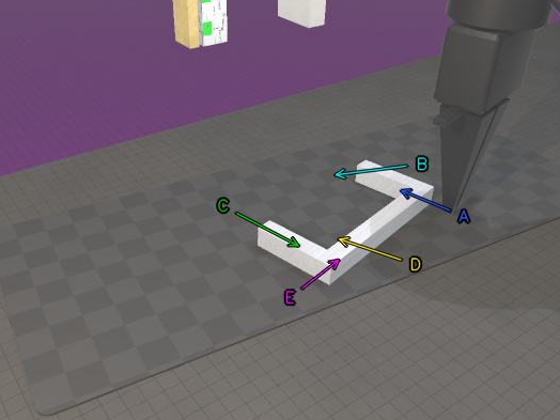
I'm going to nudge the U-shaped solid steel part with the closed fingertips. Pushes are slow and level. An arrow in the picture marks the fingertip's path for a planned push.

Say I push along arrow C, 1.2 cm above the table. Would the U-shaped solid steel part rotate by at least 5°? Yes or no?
Yes
